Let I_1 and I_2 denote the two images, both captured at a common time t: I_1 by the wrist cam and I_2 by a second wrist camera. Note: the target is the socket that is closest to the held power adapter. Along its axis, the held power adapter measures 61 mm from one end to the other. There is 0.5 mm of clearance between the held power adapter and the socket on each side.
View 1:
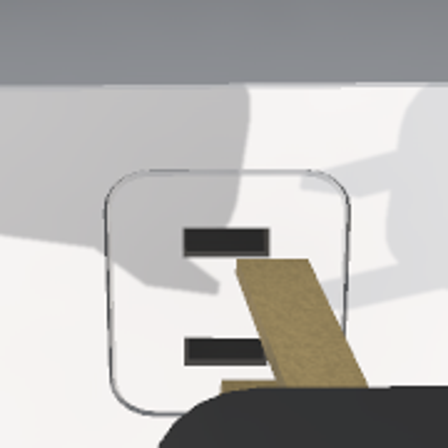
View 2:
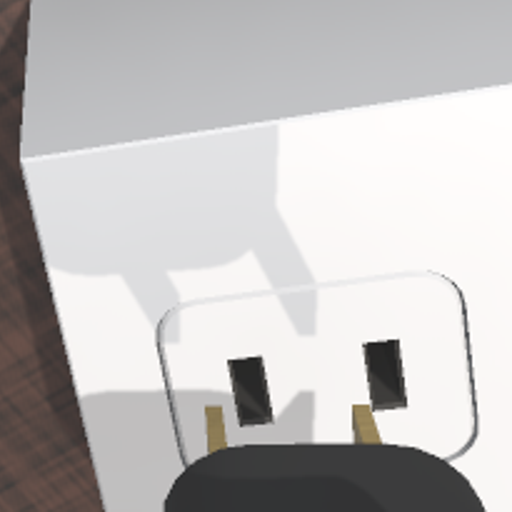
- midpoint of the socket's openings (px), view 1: [226, 298]
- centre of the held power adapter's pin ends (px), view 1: [261, 324]
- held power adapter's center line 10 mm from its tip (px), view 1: [293, 407]
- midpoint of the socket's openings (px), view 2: [317, 383]
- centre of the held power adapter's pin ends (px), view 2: [287, 434]
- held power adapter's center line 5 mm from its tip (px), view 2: [295, 471]
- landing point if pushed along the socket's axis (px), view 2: [272, 368]
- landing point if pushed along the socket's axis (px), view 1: [252, 263]
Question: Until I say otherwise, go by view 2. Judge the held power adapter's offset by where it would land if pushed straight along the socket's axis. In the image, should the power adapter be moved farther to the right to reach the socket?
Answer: Yes
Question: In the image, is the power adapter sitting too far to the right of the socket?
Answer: No
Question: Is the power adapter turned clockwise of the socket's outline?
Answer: Yes.
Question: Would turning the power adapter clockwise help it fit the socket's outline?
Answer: No.
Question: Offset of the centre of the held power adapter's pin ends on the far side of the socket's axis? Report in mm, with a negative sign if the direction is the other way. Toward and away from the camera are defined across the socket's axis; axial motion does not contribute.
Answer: -2.7
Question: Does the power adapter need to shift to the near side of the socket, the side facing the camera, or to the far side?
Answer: far
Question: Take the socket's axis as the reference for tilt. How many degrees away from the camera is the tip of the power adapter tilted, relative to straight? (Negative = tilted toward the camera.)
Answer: 8.4°
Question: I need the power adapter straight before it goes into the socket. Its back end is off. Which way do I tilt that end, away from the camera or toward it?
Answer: Away from the camera.
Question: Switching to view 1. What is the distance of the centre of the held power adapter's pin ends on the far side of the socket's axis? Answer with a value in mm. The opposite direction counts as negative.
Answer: -3.6
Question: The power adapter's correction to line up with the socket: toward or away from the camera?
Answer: Away
